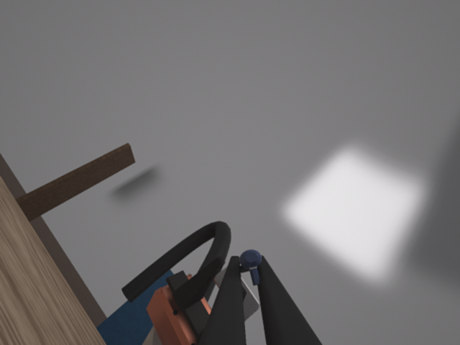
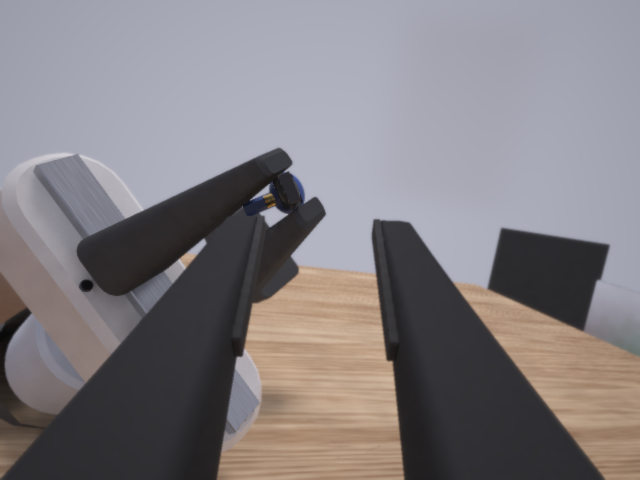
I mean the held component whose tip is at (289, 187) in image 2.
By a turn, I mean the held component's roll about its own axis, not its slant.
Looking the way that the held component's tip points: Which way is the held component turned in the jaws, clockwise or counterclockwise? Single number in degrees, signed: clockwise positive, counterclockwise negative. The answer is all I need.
-12
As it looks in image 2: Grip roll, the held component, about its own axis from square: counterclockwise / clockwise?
clockwise
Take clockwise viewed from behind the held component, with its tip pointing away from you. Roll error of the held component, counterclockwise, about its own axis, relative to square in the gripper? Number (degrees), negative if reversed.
12
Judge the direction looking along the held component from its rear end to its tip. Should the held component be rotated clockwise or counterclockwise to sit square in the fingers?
clockwise
